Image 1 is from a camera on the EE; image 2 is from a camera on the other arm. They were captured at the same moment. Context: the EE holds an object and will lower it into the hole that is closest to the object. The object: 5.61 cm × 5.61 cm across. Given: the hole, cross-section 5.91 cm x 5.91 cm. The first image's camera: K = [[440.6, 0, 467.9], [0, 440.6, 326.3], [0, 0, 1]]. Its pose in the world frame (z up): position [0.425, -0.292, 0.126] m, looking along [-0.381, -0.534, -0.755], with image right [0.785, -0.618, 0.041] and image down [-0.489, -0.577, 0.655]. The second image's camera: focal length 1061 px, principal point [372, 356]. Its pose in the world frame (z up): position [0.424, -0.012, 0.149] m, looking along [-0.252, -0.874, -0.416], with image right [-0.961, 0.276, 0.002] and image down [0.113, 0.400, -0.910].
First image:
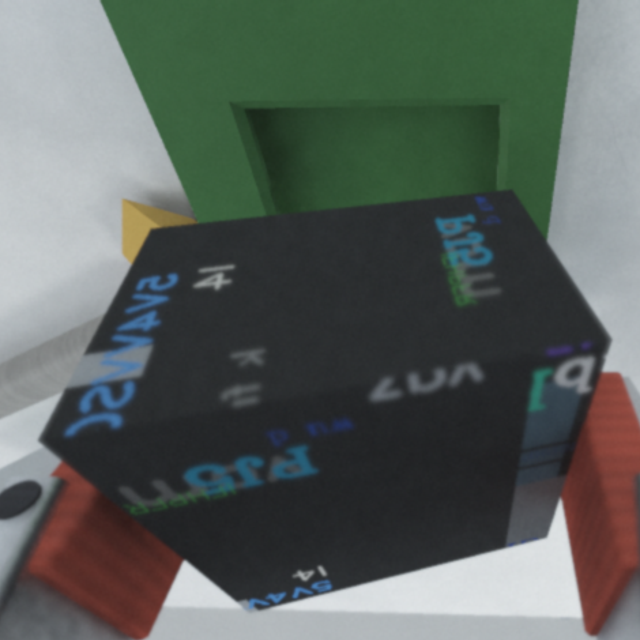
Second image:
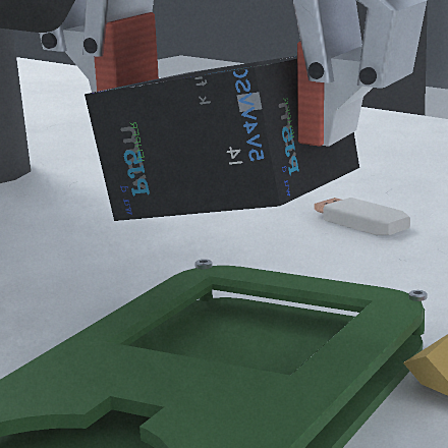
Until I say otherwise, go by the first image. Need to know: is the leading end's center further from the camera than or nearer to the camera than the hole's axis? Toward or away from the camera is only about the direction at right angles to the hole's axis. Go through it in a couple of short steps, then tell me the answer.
The first image: leading end at [370, 332], hole at [388, 226]
The second image: leading end at [241, 193], hole at [245, 320]
Let g be the gap along the axis, d the offset away from the first image's camera, and s the offset to the right in the first image
s ≈ 0.6 mm
In the first image it looks 21.6 mm out along the axis: 0.48 g + 0.88 d = 21.6
In the second image it looks 39.0 mm out along the axis: 0.92 g + 0.27 d + 0.27 s = 39.0
Solving: g = 41.7 mm, d = 1.8 mm
Answer: Further

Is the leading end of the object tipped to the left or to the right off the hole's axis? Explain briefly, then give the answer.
Leading end at [370, 332]
30 mm back along its center line: [384, 464]
If it were straight, that would be at [345, 464]
The difference has a component of 39.0 px to the right
At about 6.62 px/mm, that's 39.0 / 6.62 = 5.9 mm
Its rear end leans asin(5.9 / 30) = 11° that way, so its leading end points to the left
Answer: Left

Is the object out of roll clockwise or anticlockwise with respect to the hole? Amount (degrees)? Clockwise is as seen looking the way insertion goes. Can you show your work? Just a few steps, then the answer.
Across its leading end, its midline runs from [222, 356] to [502, 312]
Matched to the hole, that would run from [222, 356] to [502, 312]
So it's rolled about 0°
Answer: 0 degrees
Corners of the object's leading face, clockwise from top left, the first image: [151, 227], [512, 188], [496, 393], [267, 436]
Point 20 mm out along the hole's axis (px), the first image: [380, 266]
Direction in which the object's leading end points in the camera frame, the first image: [-0.23, -0.67, 0.70]
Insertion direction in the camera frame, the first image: [-0.04, -0.65, 0.75]
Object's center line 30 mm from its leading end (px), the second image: [222, 94]
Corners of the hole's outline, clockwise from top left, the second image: [115, 340], [211, 278], [365, 302], [287, 371]
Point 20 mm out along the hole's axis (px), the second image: [242, 261]
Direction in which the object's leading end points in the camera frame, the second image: [0.16, 0.94, 0.30]
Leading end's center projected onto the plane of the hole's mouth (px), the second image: [248, 318]
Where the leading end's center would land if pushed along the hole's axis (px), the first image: [389, 232]
